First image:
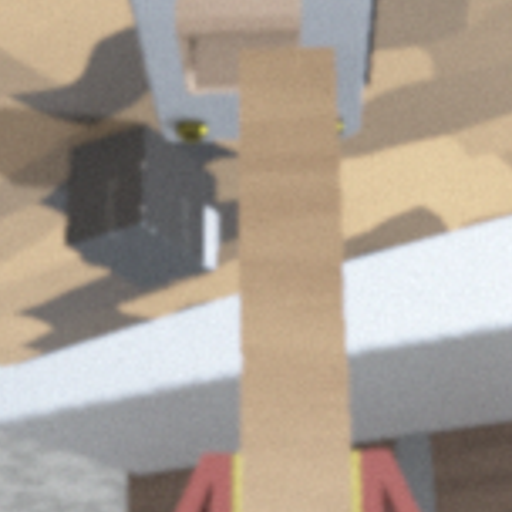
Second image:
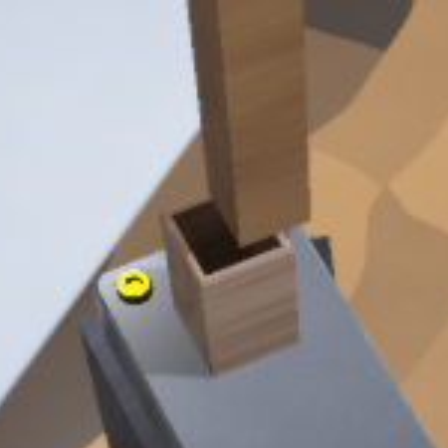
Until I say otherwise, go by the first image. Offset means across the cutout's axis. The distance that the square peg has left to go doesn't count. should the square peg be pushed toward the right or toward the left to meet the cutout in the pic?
toward the left

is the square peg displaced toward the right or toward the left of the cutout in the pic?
toward the right

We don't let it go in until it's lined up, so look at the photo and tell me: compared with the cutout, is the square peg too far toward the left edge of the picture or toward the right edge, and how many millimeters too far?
Toward the right edge, 5.3 mm
